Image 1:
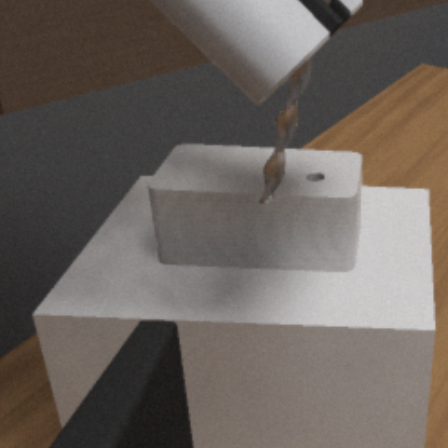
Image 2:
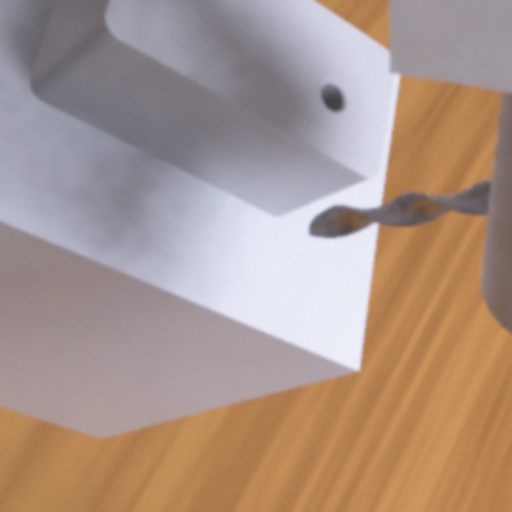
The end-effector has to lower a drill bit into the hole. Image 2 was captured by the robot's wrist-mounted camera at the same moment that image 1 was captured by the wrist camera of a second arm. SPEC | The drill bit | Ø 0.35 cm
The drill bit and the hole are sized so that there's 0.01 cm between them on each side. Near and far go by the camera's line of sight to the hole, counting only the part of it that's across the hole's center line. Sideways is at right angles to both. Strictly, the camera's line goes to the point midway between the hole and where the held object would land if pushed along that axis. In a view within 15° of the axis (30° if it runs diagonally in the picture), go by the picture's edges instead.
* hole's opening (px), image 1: [315, 175]
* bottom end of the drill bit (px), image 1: [266, 199]
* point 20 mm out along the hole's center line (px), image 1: [314, 85]
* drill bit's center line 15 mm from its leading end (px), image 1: [286, 123]
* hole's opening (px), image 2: [334, 97]
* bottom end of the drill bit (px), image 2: [315, 224]
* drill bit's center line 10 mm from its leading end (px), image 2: [396, 211]
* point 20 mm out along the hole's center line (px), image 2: [454, 37]
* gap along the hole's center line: 7.6 mm
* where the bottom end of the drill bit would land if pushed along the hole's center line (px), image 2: [271, 243]
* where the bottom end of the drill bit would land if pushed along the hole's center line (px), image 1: [268, 236]
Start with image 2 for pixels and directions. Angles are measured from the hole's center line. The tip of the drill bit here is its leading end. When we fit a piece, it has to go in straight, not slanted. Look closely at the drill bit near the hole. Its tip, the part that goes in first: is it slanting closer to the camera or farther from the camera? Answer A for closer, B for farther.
A
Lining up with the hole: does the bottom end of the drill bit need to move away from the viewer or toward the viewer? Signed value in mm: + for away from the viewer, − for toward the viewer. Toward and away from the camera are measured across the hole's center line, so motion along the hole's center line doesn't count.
19.6
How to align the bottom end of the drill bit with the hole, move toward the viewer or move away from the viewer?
away
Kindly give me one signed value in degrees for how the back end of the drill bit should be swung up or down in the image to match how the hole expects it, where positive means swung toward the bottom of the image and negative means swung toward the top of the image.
-11°
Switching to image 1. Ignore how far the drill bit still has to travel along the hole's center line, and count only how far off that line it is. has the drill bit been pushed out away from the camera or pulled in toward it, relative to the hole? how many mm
pulled in toward the camera, 21.4 mm
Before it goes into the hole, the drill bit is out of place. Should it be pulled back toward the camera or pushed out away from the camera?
Pushed out
